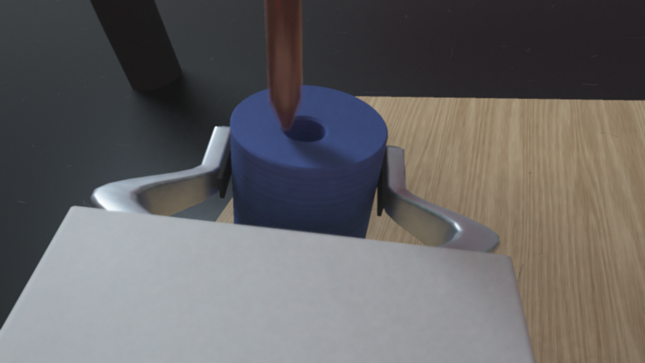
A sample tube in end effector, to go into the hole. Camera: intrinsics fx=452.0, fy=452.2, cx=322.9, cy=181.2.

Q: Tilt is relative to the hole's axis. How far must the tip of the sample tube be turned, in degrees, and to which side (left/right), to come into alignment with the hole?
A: 4 degrees, left

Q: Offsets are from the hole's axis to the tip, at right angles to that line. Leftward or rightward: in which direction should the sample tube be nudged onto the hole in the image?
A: Rightward

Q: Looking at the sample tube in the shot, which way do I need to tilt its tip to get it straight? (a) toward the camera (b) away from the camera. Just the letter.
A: b

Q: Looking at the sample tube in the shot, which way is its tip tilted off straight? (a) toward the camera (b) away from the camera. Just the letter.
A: a

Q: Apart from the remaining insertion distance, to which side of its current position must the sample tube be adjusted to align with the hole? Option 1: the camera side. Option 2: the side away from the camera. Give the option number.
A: 2

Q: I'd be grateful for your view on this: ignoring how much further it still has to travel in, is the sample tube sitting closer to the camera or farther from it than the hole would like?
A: closer

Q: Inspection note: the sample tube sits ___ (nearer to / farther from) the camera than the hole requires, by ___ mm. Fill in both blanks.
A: Nearer to, 4.4 mm
